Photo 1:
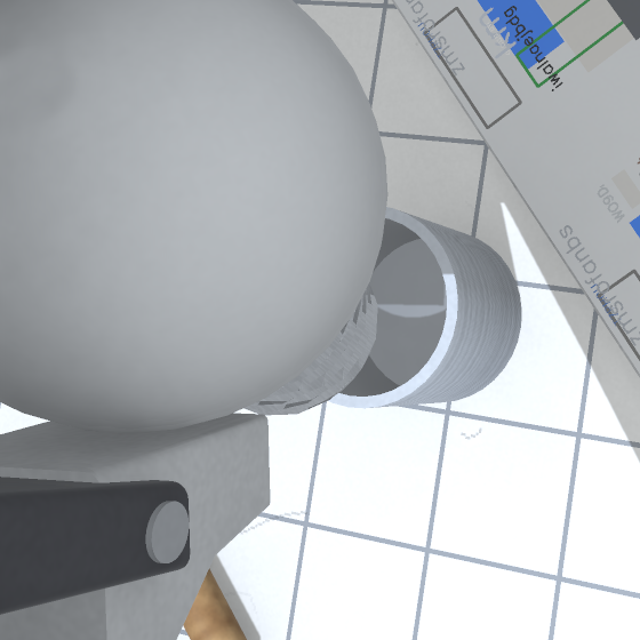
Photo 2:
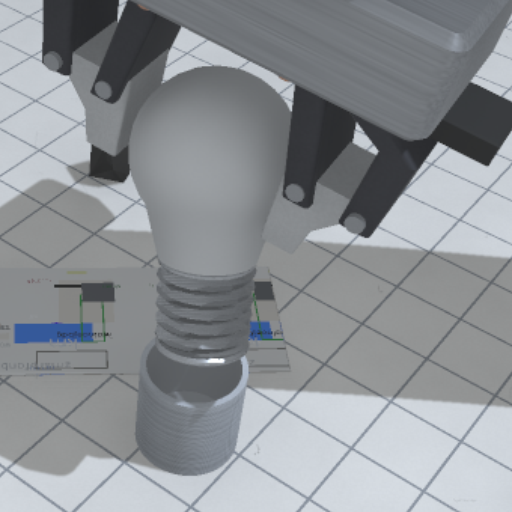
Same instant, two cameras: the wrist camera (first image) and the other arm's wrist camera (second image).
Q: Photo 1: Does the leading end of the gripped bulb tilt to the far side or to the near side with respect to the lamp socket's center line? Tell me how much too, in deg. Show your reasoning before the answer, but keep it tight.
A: Leading end at (287, 323)
50 mm back along its center line: (158, 202)
If it were straight, that would be at (2, 299)
The difference has a component of 118.4 px to the near side
At about 8.99 px/mm, that's 118.4 / 8.99 = 13.2 mm
Its back end leans asin(13.2 / 50) = 15° that way, so its leading end points to the far side
=> 15 deg to the far side
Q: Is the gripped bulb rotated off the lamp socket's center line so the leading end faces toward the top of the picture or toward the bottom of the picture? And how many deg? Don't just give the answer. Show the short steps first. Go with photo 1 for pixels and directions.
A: Leading end at (287, 323)
50 mm back along its center line: (158, 202)
If it were straight, that would be at (2, 299)
The difference has a component of 112.8 px toward the top of the picture
At about 10.9 px/mm, that's 112.8 / 10.9 = 10.3 mm
Its back end leans asin(10.3 / 50) = 12° that way, so its leading end points toward the bottom of the picture
=> 12 deg down
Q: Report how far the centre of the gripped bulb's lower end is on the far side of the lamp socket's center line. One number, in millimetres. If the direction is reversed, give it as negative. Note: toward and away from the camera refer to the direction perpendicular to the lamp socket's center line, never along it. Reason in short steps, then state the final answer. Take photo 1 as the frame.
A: Photo 1: leading end at (287, 323), lamp socket at (362, 305)
Photo 2: leading end at (201, 346), lamp socket at (194, 366)
Let g be the gap along the axis, d the offset away from photo 1's camera, and s the offset downward in photo 1
s ≈ 3.7 mm
In photo 1 it looks 9.8 mm out along the axis: 0.45 g + 0.89 d - 0.02 s = 9.8
In photo 2 it looks 5.5 mm out along the axis: 0.68 g - 0.64 d - 0.36 s = 5.5
Solving: g = 13.9 mm, d = 4.1 mm
=> 4.1
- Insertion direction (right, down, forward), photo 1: [0.28, 0.10, 0.95]
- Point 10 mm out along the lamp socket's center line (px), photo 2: (197, 341)
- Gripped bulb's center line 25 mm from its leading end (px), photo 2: (207, 259)
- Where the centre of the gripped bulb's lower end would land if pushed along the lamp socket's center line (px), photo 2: (197, 380)
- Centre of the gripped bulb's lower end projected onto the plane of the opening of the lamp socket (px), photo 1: (335, 327)
